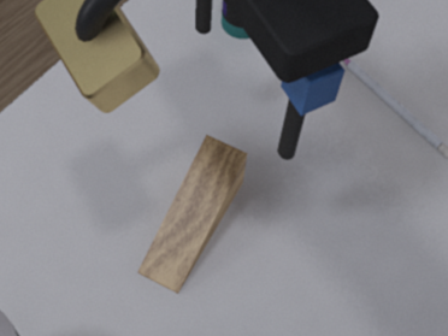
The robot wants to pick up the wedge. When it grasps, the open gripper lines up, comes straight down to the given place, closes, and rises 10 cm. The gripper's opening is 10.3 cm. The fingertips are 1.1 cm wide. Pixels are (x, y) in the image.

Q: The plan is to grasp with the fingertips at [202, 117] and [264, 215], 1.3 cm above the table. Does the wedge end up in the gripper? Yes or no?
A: No
